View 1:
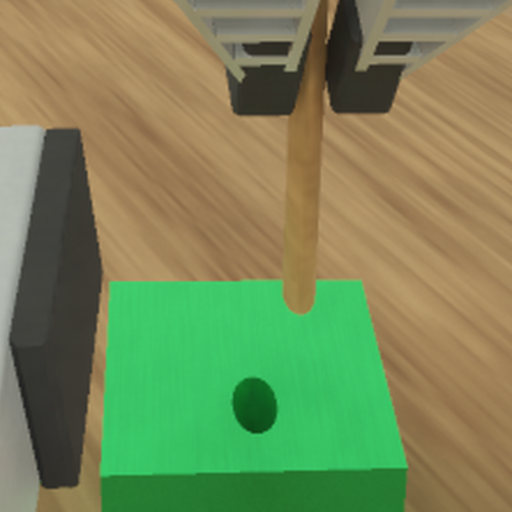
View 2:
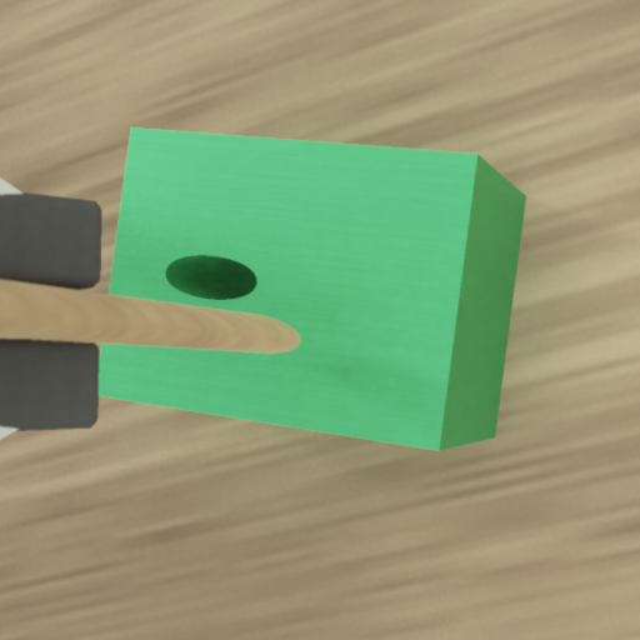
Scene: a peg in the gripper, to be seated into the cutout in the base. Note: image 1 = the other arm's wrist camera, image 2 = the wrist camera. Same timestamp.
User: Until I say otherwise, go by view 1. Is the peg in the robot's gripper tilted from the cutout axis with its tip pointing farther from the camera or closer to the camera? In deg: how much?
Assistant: 0 deg
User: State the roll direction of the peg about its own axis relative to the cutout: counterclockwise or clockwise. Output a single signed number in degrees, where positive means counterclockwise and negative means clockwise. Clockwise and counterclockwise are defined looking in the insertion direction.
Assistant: -2
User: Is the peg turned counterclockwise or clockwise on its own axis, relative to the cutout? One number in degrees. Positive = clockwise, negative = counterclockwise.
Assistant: 2
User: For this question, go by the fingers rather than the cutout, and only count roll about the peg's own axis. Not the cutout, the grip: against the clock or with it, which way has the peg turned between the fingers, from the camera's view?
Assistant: with
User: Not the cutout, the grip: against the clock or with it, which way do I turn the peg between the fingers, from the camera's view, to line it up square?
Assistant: against
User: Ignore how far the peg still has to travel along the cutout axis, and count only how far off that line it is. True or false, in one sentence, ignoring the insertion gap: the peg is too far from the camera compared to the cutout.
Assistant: True, it is too far from the camera.
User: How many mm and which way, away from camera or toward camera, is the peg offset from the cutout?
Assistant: 14.5 mm away from the camera.
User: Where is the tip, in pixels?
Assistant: (298, 292)
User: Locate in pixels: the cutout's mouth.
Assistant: (254, 404)
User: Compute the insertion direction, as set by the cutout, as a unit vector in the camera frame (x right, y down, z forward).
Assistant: [-0.08, 0.87, 0.48]
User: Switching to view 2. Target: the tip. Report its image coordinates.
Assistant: (253, 332)
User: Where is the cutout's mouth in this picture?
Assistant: (210, 277)
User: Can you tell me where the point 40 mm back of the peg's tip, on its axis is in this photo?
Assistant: (46, 312)
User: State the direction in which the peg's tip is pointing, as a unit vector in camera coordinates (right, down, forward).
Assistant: [0.26, 0.05, 0.97]
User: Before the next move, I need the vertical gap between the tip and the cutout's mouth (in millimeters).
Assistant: 10.8 mm
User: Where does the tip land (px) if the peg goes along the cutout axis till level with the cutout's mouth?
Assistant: (290, 336)
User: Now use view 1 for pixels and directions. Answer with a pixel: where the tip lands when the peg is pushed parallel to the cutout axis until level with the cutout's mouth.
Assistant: (296, 354)
